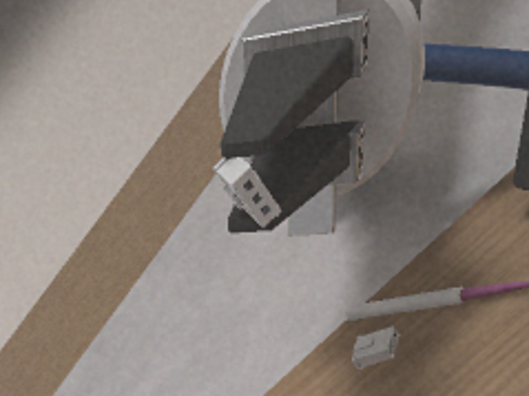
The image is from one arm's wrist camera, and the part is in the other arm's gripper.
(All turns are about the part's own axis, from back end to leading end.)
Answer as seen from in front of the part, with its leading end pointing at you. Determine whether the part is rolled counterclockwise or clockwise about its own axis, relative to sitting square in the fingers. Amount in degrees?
counterclockwise, 31°
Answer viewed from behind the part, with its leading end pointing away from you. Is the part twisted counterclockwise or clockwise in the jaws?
clockwise
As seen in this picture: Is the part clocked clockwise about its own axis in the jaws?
no
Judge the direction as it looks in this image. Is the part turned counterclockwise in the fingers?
yes
